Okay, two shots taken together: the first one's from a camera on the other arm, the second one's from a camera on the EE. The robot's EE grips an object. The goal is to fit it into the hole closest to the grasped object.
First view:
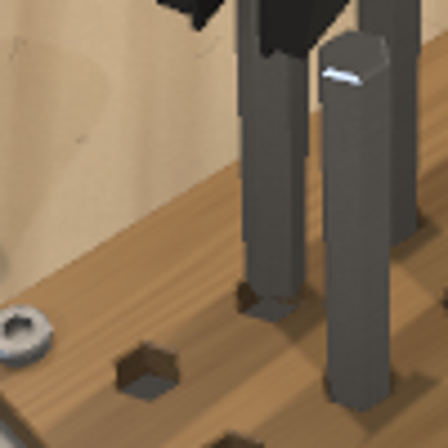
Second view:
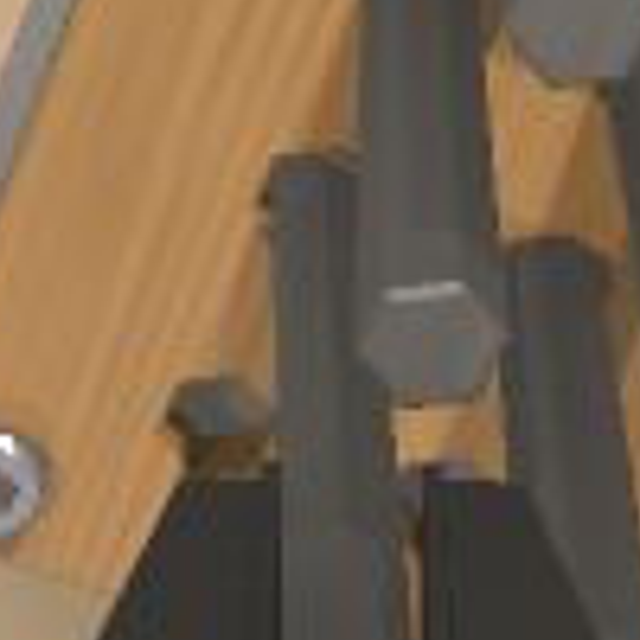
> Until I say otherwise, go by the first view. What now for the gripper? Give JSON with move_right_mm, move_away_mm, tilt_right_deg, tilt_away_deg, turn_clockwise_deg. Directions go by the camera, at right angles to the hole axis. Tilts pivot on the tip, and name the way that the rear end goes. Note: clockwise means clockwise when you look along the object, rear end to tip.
{"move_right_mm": -0.8, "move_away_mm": -0.6, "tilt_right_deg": -1, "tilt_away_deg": 2, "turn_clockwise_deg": 21}
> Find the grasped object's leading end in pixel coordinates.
(275, 279)
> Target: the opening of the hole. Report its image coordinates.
(268, 293)
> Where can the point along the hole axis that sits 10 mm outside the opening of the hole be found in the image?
(264, 230)
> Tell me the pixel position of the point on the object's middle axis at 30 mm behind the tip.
(272, 81)
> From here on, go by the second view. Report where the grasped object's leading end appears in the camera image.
(321, 203)
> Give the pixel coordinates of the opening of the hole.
(315, 207)
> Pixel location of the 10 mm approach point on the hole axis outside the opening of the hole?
(312, 284)
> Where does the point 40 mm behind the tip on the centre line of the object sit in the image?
(343, 591)
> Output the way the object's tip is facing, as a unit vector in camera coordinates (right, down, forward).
[-0.02, -0.36, 0.93]
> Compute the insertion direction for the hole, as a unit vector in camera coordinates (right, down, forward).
[0.02, -0.35, 0.94]
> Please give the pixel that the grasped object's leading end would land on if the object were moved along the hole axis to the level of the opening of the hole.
(321, 192)
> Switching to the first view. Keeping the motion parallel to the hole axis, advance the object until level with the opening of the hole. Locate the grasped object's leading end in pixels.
(276, 287)
